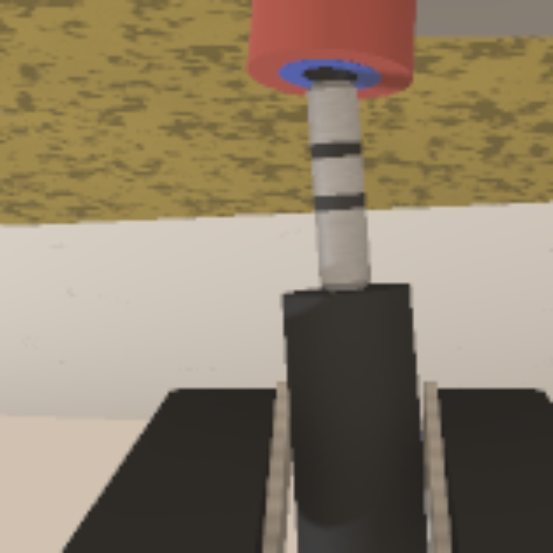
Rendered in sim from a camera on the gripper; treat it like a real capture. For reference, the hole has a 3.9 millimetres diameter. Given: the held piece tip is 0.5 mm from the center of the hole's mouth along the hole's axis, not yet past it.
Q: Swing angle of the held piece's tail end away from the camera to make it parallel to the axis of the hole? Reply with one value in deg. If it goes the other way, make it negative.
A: -13
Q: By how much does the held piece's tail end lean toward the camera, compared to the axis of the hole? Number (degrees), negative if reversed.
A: -13
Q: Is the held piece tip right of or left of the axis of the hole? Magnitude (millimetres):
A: 0 mm
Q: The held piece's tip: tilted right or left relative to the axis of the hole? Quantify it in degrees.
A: left, 8°
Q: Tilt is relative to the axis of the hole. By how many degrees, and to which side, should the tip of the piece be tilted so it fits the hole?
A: 8° to the right
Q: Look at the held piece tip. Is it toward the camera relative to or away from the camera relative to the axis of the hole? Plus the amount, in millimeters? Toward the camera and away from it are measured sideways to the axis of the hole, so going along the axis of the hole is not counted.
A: 0 mm
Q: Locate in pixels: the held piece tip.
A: [331, 81]
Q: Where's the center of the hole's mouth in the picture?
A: [329, 75]
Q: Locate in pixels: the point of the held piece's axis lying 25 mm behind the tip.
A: [358, 460]
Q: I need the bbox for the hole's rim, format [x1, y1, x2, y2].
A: [301, 66, 358, 83]
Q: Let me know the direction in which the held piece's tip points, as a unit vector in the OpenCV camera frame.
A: [-0.07, -0.98, 0.20]
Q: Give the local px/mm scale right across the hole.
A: 14.4
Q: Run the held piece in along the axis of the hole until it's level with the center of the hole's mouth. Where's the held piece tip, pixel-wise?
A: [331, 75]
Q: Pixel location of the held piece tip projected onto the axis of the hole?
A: [329, 81]
